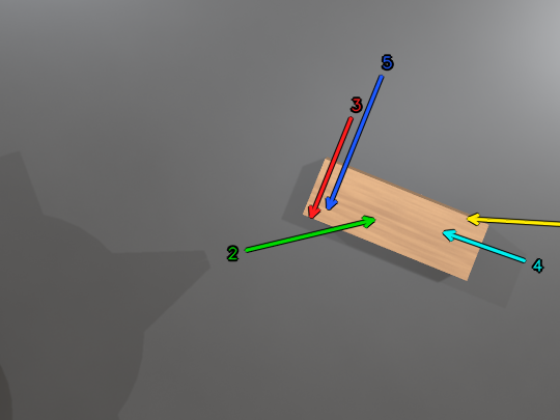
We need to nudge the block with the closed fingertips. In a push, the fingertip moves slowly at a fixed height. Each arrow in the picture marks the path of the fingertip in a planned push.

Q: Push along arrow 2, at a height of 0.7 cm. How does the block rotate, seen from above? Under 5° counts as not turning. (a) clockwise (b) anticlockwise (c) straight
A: a
